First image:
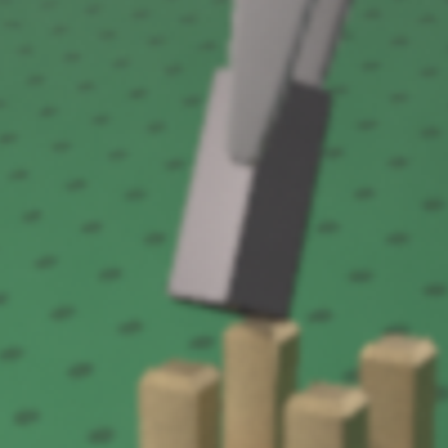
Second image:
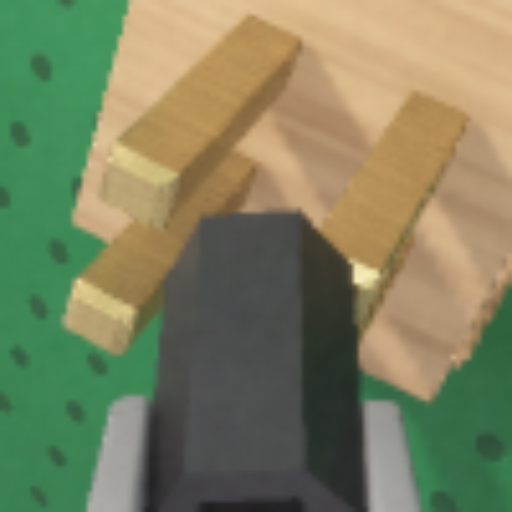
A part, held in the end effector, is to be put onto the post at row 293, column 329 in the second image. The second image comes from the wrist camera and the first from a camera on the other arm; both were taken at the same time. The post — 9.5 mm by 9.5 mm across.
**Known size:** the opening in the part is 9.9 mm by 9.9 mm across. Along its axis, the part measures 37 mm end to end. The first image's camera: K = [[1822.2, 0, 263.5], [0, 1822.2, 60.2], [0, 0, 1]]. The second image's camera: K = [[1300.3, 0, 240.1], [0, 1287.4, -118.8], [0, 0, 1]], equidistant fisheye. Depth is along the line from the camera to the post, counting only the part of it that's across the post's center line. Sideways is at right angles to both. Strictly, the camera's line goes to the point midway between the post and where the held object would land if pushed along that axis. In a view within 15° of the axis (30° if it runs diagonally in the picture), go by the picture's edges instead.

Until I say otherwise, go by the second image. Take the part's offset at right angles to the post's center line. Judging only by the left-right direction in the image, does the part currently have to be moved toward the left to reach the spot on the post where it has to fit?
No
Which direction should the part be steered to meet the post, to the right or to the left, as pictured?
It should be steered to the right.
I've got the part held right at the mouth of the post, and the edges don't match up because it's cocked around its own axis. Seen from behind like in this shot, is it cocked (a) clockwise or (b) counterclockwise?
b
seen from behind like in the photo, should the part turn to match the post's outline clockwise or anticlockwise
clockwise
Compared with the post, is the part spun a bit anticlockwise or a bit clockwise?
anticlockwise
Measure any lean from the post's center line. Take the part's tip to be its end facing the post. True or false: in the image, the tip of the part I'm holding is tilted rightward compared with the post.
False
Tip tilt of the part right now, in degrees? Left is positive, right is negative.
+23°
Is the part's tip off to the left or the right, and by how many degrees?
The left, 23°
